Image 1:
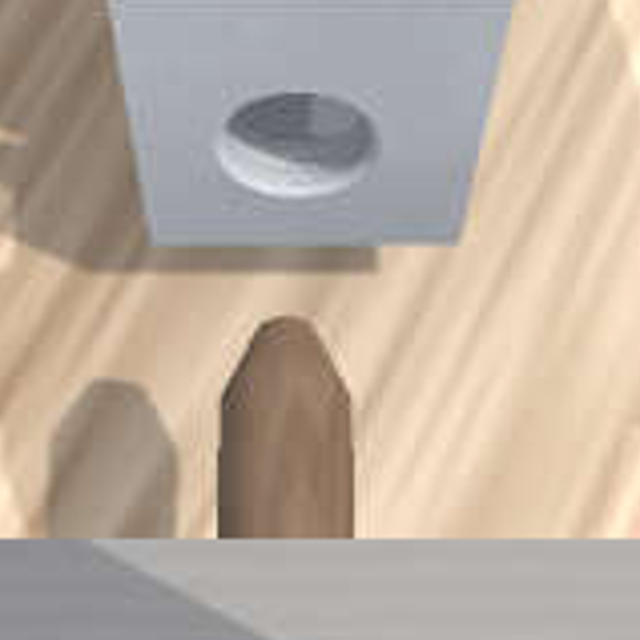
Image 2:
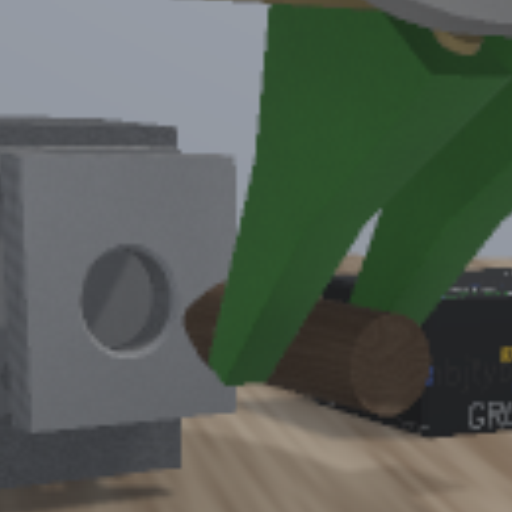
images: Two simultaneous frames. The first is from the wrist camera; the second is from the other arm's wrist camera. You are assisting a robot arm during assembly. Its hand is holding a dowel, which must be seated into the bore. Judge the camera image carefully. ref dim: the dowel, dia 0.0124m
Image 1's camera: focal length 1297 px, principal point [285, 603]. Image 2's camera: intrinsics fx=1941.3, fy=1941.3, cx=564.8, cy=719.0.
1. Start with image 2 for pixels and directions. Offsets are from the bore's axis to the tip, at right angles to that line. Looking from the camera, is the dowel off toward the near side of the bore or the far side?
Near side

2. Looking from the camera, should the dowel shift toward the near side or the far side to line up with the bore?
Far side

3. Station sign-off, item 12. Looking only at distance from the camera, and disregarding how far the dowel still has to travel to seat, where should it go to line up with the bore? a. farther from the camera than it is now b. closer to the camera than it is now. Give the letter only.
a
